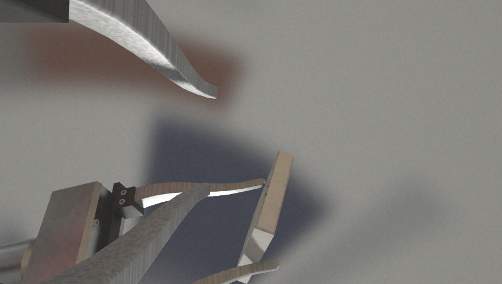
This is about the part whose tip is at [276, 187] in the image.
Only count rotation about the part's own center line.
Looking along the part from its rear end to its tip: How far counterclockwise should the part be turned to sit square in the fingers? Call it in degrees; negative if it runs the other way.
-23
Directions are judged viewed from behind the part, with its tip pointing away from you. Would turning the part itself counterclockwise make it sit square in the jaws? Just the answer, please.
No
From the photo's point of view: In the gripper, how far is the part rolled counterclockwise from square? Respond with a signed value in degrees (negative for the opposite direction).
-23
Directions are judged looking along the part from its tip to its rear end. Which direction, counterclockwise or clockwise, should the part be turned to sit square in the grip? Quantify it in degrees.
Counterclockwise, 23°
